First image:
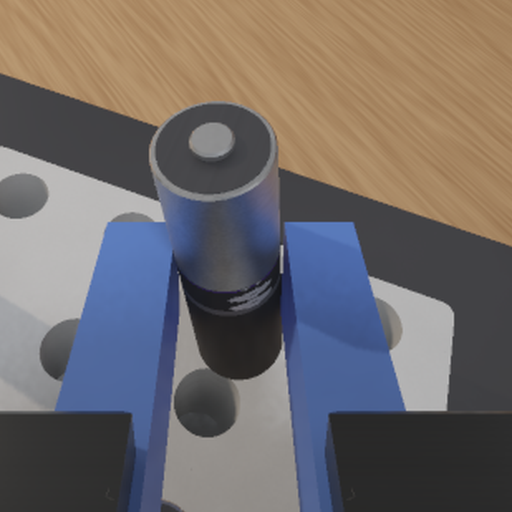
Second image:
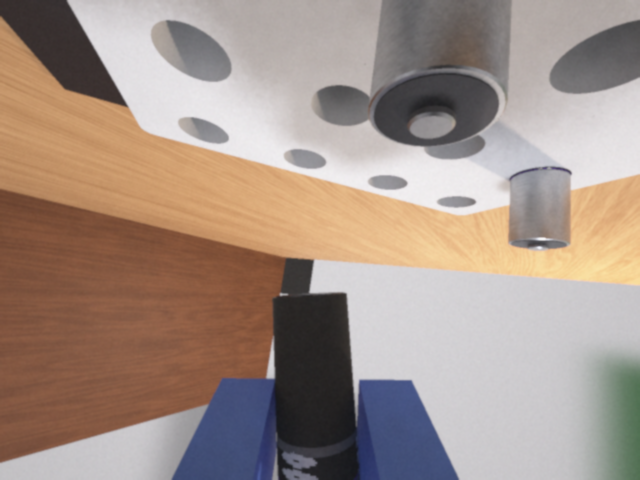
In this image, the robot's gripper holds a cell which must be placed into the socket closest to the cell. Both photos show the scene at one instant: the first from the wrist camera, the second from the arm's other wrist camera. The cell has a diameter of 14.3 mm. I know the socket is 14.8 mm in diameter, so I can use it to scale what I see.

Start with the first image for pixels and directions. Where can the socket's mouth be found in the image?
(207, 401)
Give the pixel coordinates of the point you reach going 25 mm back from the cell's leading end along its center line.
(229, 261)
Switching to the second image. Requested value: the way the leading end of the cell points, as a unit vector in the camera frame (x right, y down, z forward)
[-0.06, -0.98, 0.16]
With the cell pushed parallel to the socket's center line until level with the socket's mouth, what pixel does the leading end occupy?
(338, 94)
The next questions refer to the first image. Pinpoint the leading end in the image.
(240, 337)
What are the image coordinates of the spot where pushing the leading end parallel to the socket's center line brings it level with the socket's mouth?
(212, 422)
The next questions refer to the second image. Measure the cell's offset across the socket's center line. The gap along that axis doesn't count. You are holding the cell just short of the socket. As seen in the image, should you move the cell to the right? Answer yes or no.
Yes
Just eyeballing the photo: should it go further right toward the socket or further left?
It should go further right.
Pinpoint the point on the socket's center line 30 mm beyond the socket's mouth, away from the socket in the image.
(324, 233)
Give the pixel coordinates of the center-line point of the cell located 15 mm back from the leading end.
(314, 376)
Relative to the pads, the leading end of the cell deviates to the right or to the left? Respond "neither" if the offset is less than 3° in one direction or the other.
Left
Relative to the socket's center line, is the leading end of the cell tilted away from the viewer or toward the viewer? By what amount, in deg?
1° away
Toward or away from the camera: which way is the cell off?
Toward the camera
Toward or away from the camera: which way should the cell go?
Away from the camera
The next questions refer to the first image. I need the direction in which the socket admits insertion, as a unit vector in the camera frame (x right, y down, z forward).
[-0.13, 0.67, 0.73]
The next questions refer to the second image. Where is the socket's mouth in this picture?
(342, 107)
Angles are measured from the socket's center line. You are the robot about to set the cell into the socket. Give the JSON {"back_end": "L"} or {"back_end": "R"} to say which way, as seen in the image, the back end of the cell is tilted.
{"back_end": "R"}
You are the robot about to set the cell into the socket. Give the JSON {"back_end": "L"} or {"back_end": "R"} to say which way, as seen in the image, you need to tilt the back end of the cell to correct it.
{"back_end": "L"}
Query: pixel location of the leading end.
(309, 293)
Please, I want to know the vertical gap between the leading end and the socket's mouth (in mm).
43
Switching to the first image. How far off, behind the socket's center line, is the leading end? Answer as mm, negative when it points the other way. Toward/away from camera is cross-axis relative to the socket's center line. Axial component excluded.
-4
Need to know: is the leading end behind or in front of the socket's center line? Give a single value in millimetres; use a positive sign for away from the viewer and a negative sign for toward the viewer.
-4
